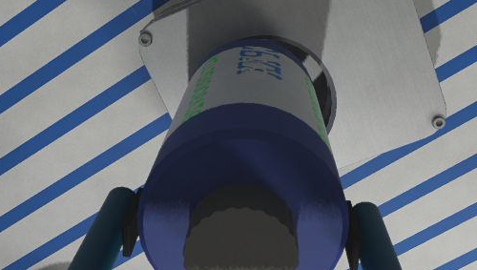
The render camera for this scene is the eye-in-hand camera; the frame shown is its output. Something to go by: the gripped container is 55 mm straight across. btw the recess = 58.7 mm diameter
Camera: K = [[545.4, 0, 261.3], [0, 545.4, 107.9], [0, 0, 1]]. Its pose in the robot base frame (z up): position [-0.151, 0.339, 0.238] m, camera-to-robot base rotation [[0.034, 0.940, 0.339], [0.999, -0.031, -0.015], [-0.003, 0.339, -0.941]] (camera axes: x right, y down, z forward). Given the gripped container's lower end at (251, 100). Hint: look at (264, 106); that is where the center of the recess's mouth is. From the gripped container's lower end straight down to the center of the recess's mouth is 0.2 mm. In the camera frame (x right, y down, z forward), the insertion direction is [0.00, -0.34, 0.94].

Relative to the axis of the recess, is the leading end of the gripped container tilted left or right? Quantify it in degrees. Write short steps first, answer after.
Leading end at (251, 100)
50 mm back along its center line: (248, 147)
If it were straight, that would be at (248, 147)
The difference has a component of 0.0 px left
At about 2.88 px/mm, that's 0.0 / 2.88 = 0.0 mm
Its back end leans asin(0.0 / 50) = 0° that way
Answer: 0 degrees
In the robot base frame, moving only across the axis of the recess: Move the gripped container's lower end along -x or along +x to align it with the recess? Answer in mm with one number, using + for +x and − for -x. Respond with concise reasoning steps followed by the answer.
Move right ≈ 5.9 mm, along [0.06, 1.00, 0.00]
Move to the far side ≈ 2.5 mm, along [1.00, -0.06, 0.00]
x: 5.9 × 0.06 + 2.5 × 1.0 = 2.9 mm
Answer: +2.9
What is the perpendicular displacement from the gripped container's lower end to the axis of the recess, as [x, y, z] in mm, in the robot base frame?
[2.9, 5.8, 0.0]
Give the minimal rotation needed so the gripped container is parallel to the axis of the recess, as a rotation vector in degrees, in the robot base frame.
[0, 0, 0]
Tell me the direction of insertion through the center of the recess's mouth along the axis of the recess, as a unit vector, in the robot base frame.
[0.00, 0.00, -1.00]
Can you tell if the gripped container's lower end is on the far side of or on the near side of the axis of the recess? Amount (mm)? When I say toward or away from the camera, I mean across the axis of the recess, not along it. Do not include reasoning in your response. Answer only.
2.5 mm to the near side
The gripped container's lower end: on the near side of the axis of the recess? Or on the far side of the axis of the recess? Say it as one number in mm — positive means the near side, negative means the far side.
+2.5
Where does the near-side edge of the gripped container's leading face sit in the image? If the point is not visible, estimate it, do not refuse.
(252, 42)
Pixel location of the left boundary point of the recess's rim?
(197, 104)
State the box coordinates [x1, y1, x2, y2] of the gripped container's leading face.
[192, 42, 310, 153]
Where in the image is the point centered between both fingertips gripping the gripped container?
(244, 208)
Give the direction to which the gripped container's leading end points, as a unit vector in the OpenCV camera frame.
[0.00, -0.34, 0.94]
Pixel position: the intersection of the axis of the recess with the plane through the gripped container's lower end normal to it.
(264, 106)
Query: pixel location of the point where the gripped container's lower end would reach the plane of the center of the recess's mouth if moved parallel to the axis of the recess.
(251, 100)
